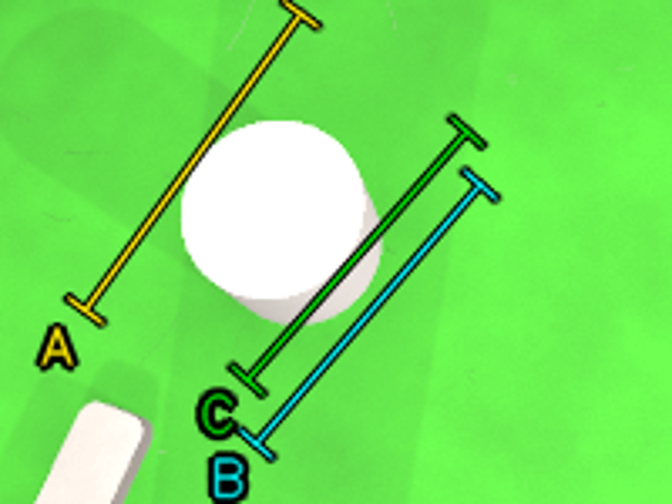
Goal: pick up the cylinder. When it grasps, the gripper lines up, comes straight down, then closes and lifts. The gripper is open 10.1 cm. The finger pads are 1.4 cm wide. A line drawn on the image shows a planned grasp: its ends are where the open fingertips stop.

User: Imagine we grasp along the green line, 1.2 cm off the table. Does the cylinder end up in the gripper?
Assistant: Yes
